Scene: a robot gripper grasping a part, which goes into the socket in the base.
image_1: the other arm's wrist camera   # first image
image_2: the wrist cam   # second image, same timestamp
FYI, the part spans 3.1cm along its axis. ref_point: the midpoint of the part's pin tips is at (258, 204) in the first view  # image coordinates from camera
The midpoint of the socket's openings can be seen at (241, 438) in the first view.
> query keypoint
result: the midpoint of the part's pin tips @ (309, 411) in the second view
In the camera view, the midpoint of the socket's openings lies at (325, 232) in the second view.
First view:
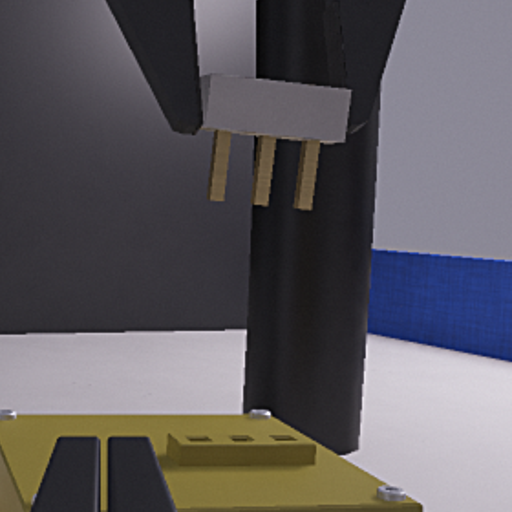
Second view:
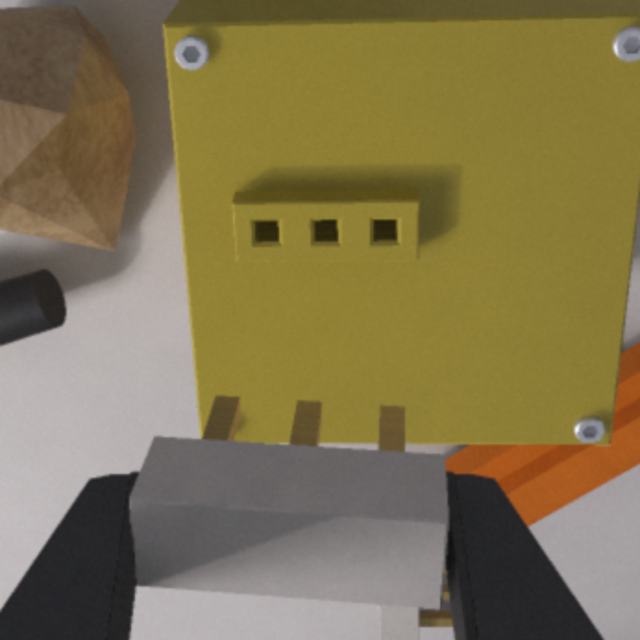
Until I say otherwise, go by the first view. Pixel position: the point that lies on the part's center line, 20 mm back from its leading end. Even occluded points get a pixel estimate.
(268, 127)
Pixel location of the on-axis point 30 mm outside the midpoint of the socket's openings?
(247, 327)
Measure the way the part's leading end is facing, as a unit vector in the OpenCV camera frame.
[-0.10, 0.98, 0.15]
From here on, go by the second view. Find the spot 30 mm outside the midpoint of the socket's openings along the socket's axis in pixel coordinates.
(321, 304)
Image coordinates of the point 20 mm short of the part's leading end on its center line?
(295, 496)
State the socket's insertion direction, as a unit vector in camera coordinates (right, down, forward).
[0.05, -0.42, 0.90]
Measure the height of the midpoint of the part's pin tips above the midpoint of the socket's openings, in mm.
62.6
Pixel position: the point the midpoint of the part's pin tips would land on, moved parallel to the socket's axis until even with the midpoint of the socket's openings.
(321, 230)
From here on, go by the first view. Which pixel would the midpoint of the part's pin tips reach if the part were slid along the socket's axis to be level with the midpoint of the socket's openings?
(244, 438)
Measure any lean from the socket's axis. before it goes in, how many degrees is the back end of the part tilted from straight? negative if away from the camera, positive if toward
+2°
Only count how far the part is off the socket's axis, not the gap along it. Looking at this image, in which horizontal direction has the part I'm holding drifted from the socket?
To the right.
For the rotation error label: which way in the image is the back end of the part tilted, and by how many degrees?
Right, 4°
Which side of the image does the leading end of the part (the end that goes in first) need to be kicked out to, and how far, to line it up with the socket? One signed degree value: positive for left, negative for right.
-4°
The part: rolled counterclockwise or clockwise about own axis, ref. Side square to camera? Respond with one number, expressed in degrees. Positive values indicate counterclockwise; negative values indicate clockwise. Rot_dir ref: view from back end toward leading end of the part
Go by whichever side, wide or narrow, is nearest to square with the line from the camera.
+19
